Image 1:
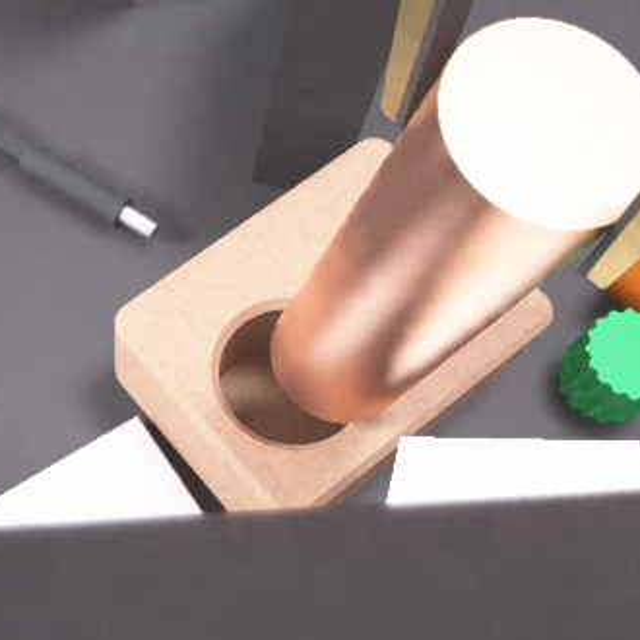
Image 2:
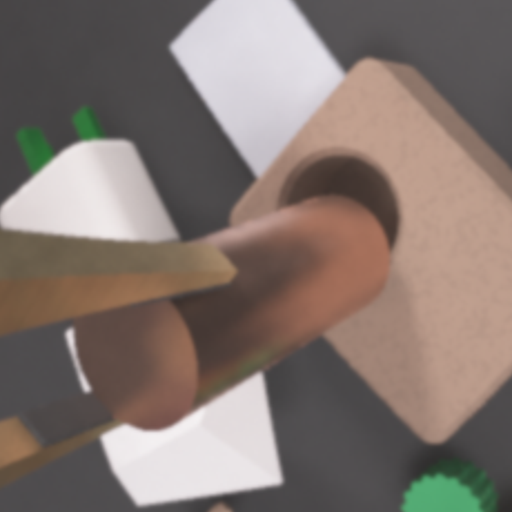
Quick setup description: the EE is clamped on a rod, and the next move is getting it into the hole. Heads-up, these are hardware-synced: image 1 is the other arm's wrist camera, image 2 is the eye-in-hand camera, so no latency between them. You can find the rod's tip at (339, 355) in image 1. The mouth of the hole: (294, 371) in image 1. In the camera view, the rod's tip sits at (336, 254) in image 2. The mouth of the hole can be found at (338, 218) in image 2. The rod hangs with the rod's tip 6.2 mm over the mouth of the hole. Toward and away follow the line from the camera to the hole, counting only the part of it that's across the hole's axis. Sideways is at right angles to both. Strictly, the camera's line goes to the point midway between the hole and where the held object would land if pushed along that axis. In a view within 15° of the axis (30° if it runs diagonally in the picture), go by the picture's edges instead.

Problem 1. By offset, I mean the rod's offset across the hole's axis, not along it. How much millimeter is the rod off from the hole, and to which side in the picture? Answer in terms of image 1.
7.5 mm to the right
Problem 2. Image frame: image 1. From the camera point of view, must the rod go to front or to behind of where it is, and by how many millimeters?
To front, 4.9 mm
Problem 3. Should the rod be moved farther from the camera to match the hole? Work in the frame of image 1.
No
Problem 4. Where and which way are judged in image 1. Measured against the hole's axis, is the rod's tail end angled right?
yes
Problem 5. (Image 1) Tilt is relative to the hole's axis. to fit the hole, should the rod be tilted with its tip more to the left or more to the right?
right
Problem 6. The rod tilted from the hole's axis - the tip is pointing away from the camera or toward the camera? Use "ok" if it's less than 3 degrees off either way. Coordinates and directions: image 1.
ok
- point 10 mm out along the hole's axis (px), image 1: (302, 352)
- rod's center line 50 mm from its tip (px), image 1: (435, 250)
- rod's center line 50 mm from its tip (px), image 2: (232, 304)
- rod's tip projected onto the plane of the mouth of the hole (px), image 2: (346, 251)
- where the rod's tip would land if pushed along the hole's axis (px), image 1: (333, 367)
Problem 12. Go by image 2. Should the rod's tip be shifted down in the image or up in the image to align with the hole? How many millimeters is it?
up, 9.0 mm
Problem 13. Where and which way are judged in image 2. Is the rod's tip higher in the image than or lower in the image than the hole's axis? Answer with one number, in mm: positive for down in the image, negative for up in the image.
+9.0
